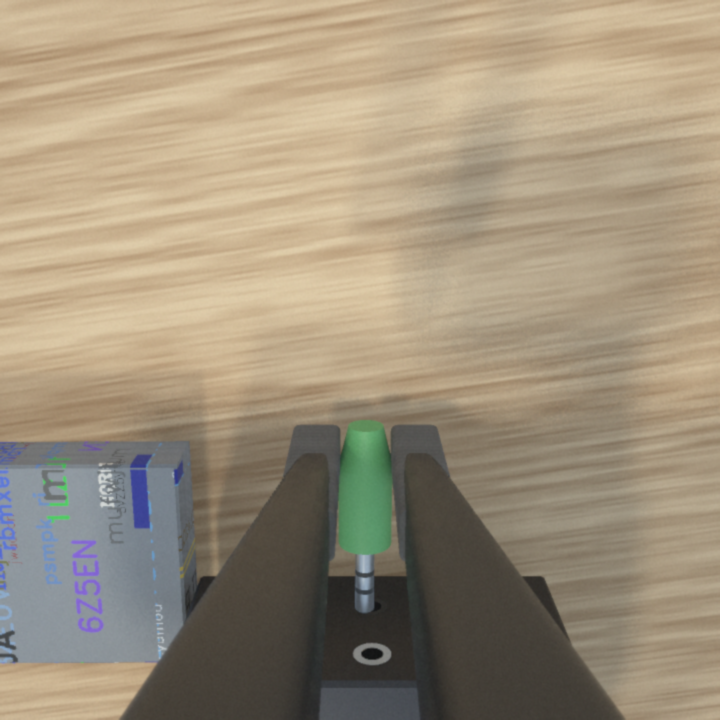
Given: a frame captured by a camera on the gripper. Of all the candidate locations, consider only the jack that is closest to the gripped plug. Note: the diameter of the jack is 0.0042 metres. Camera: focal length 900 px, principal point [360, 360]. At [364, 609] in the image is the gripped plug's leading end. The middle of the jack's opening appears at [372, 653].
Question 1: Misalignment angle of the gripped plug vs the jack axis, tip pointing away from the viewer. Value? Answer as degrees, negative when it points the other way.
1
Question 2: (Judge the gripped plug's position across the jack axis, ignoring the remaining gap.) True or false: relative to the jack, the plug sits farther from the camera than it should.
True
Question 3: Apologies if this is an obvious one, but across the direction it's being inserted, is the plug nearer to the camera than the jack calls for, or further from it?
further
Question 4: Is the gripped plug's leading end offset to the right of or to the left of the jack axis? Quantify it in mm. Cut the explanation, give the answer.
left, 1 mm
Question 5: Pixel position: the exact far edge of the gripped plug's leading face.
[364, 606]
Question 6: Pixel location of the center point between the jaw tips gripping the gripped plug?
[365, 444]
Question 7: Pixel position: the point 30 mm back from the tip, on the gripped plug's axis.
[365, 461]
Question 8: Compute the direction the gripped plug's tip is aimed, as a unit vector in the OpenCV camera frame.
[-0.01, 0.96, 0.27]
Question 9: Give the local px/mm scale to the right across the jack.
5.4
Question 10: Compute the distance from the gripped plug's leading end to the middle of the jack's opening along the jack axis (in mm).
6 mm
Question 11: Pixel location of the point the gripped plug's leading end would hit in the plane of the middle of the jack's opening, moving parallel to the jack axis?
[364, 638]
